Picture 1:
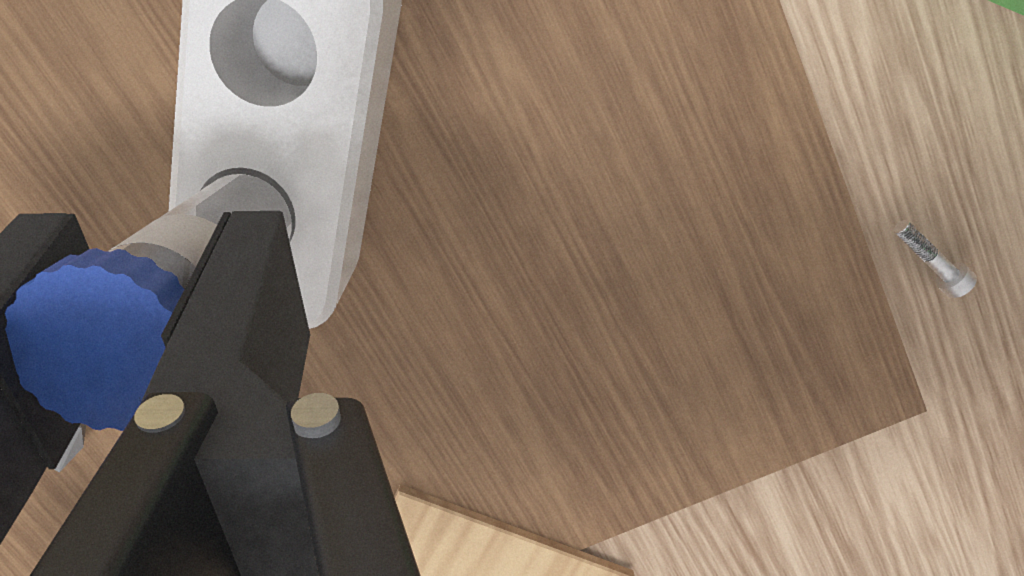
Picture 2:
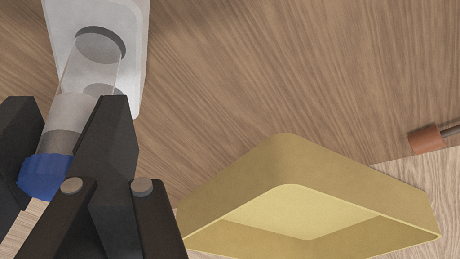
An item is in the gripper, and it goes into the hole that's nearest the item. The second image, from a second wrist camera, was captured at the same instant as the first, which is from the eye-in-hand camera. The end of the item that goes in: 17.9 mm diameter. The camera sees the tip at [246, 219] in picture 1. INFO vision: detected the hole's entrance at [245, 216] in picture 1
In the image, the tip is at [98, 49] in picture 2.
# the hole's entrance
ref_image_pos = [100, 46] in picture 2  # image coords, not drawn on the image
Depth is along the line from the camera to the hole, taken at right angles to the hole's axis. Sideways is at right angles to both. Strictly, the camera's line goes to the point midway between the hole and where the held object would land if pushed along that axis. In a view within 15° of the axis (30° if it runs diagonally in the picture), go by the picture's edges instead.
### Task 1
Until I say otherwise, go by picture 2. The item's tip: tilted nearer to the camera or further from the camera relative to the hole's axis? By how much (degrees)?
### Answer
1 degree nearer
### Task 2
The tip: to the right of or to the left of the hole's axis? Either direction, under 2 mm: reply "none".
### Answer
none
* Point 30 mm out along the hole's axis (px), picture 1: [187, 272]
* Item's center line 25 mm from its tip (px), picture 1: [198, 261]
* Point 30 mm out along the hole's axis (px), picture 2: [82, 106]
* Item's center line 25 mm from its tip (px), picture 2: [83, 100]
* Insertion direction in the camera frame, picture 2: [0.00, -0.82, 0.58]
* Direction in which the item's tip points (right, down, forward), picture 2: [0.00, -0.83, 0.55]
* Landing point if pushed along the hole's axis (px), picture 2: [99, 46]
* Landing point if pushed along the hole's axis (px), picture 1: [249, 216]
